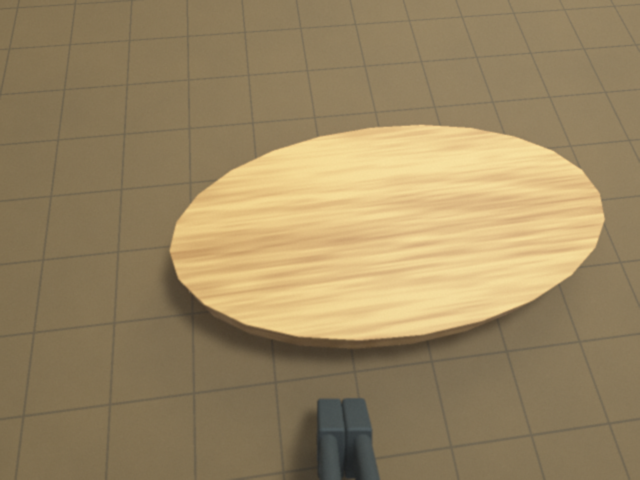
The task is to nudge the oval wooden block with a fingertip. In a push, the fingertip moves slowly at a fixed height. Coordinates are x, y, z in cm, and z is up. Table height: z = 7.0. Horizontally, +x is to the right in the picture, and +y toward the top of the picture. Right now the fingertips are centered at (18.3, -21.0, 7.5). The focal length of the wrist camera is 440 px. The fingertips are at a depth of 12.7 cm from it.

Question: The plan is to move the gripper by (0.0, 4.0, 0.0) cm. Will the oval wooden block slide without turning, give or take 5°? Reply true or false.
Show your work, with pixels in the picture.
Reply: The push goes from (340, 420) to (338, 288).
In the picture, it goes mostly up.
The center of mass is at (390, 230).
The push's line passes left of the center of mass.
Pushing up, left of the center of mass, turns it clockwise.
Answer: false

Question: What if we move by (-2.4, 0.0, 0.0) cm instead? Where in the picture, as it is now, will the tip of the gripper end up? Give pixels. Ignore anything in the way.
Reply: (257, 420)
